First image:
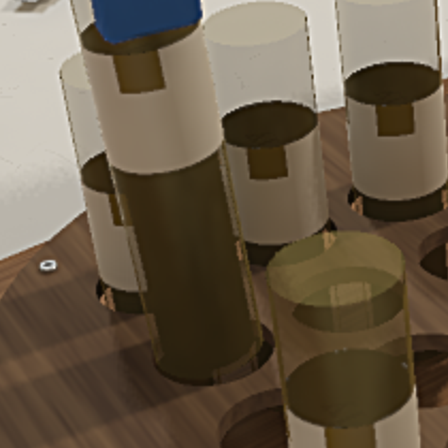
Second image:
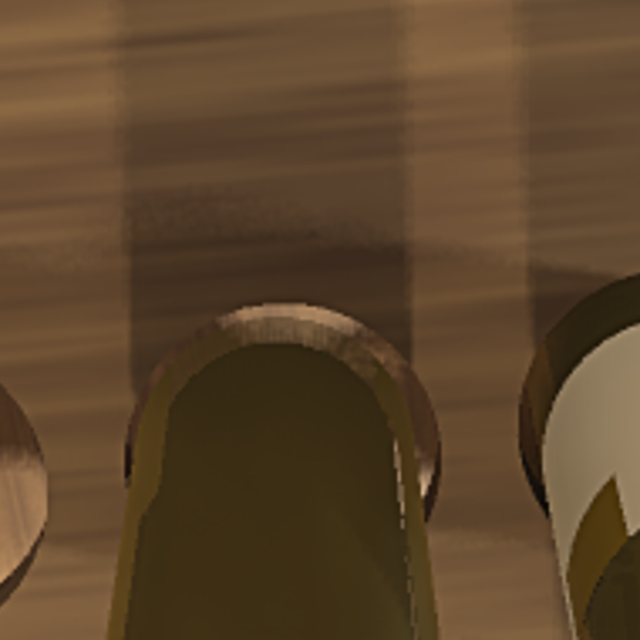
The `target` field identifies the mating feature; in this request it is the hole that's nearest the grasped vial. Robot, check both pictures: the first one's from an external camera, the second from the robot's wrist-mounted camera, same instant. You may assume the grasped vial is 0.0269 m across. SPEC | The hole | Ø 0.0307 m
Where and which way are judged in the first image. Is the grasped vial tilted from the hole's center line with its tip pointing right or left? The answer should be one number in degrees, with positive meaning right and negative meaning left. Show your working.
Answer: Tip at (209, 349)
50 mm back along its center line: (171, 172)
If it were straight, that would be at (180, 172)
The difference has a component of 9.3 px left
At about 4.36 px/mm, that's 9.3 / 4.36 = 2.1 mm
Its back end leans asin(2.1 / 50) = 2° that way, so its tip points right
Final answer: 2

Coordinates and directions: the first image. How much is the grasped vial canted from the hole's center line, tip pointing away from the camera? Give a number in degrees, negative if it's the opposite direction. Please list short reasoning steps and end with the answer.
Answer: If it were straight, the grasped vial would be seen about 56° from end-on
It's seen about 57° from end-on
Its back end leans 57 - 56 = 1° away from the camera, so its tip points towards the camera
Final answer: -1

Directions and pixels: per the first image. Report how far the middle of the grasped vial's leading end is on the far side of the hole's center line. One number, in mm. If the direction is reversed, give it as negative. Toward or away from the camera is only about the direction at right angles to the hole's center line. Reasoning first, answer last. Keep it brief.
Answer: The first image: tip at (209, 349), hole at (213, 349)
The second image: tip at (275, 452), hole at (283, 460)
Let g be the gap along the axis, d the offset away from the first image's camera, and s the offset to the right in the first image
s ≈ -0.9 mm
In the first image it looks 0.0 mm out along the axis: 0.83 g + 0.56 d = 0.0
In the second image it looks -0.8 mm across the axis (right is positive): 0.98 d - 0.2 s = -0.8
Solving: g = 0.7 mm, d = -1.0 mm
Final answer: -1.0

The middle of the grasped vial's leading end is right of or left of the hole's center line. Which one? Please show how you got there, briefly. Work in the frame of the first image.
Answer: Tip at (209, 349), hole at (213, 349)
Gap along the axis ≈ 0.7 mm
Pushed straight in, it lands at (210, 352)
Its miss has a component of 3.8 px left
Scale that way ≈ 4.06 px/mm
Offset = 3.8 / 4.06 = 0.9 mm
Final answer: left
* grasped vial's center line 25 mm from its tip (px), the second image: (273, 604)
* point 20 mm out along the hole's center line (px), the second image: (276, 587)
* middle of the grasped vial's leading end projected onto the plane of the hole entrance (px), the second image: (275, 448)

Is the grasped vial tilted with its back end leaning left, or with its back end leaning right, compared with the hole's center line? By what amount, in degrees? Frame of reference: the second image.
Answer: right, 1°

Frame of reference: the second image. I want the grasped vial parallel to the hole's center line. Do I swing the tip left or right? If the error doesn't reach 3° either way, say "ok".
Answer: ok

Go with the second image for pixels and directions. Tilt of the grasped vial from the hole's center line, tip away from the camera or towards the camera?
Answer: away

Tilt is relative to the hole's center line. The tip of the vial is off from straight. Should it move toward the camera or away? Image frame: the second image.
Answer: toward
